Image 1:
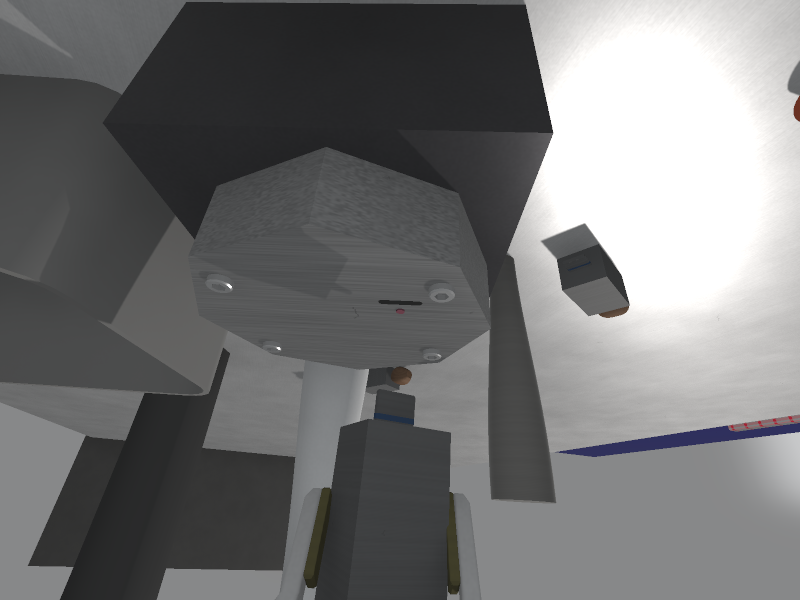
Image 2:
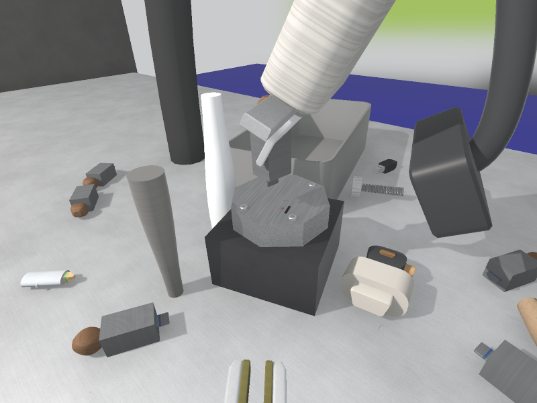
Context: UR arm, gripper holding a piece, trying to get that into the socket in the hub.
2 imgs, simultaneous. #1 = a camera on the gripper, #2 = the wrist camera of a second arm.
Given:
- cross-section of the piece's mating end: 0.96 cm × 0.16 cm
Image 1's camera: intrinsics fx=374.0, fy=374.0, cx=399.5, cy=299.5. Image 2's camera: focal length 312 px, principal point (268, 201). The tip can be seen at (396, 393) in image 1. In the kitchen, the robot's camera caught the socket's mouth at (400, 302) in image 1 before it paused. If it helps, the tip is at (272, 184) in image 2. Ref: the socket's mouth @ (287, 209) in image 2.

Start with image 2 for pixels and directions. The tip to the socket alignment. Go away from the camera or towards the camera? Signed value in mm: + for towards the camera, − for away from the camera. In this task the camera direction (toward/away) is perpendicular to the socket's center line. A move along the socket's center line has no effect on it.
+4
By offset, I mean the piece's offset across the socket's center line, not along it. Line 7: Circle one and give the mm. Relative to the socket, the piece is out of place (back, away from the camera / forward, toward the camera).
Back, away from the camera, 4 mm
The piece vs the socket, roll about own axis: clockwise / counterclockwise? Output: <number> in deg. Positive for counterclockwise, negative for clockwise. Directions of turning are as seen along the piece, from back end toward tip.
-28
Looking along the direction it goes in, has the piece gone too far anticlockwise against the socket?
No
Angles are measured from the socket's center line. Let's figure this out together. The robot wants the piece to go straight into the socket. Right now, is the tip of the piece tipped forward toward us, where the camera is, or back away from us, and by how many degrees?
Forward toward us, 2 degrees.
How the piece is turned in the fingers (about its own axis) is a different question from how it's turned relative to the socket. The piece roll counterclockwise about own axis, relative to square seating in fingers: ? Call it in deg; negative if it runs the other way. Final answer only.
-28
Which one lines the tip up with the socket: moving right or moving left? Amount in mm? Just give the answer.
right, 10 mm
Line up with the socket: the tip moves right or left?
right
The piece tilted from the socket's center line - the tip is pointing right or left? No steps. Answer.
right
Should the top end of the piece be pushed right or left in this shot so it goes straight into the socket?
Right.
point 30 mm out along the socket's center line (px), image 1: (390, 444)
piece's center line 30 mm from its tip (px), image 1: (382, 550)
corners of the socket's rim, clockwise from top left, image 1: (378, 299), (422, 301), (421, 305), (378, 303)
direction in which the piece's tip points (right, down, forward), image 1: [0.09, -0.89, 0.45]
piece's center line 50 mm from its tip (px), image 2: (269, 108)
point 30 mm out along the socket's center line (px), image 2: (288, 169)
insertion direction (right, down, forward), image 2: [0.02, 0.85, 0.52]
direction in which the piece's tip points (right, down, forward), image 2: [0.05, 0.87, 0.49]
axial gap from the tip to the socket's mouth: 18 mm
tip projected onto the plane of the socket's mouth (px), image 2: (273, 206)
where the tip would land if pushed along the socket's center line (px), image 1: (401, 323)
